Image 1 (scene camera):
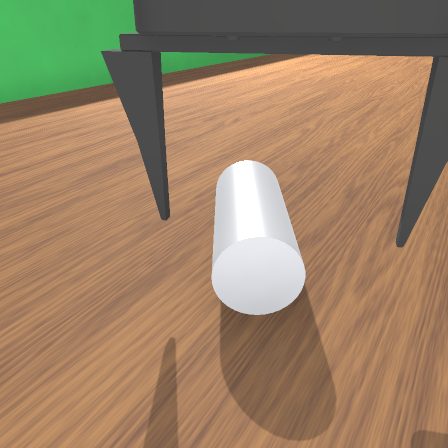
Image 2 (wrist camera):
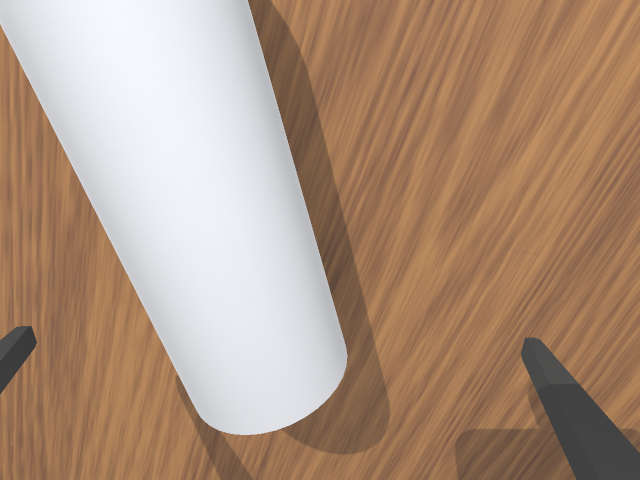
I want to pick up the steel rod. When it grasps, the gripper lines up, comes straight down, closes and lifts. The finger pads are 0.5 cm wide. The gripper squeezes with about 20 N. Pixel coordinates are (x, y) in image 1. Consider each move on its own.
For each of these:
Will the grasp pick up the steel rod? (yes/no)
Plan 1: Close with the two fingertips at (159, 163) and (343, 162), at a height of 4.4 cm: no
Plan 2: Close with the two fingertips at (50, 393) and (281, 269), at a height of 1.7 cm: no
